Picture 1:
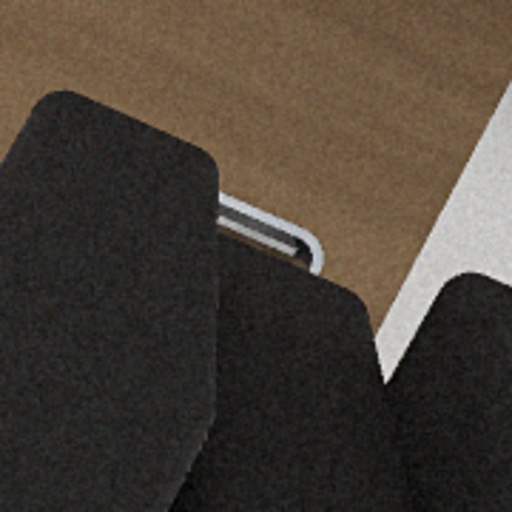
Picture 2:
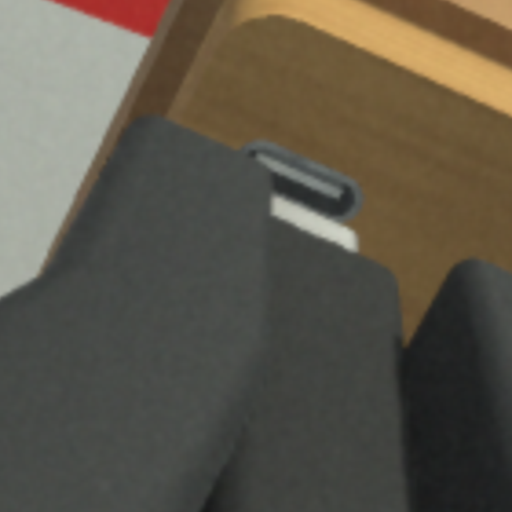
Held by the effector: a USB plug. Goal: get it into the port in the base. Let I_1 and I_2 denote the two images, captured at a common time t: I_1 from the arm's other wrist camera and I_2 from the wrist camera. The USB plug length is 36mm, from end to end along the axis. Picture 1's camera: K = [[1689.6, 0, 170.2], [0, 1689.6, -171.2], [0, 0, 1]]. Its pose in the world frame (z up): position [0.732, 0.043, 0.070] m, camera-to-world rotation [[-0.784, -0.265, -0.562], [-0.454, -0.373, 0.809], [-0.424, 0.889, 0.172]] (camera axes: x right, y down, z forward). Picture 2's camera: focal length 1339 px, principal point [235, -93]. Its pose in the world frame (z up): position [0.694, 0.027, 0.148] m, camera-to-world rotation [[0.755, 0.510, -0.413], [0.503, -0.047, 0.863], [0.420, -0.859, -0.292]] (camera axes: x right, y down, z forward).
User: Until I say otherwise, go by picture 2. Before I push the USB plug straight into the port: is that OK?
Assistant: No. Move the USB plug 0.9 mm nearer to the camera. Then slide it straight in.

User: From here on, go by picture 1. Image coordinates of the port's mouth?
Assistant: [242, 238]

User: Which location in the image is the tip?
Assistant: [240, 254]

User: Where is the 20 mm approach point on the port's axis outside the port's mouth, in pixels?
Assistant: [259, 426]

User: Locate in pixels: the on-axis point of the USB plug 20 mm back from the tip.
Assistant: [258, 458]

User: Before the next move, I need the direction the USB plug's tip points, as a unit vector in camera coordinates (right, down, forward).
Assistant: [0.00, -0.19, 0.98]

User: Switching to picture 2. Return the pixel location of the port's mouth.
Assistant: [298, 182]

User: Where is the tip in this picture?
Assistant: [301, 223]

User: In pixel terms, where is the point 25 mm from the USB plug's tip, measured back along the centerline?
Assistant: [298, 482]

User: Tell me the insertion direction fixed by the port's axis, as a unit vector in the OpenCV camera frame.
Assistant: [0.05, -0.30, 0.95]

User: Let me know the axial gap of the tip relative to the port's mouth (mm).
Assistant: 4.1 mm

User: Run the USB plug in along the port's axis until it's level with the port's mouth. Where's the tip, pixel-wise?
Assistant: [302, 193]

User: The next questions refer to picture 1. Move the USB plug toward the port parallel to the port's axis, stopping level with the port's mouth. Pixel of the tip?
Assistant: [237, 223]
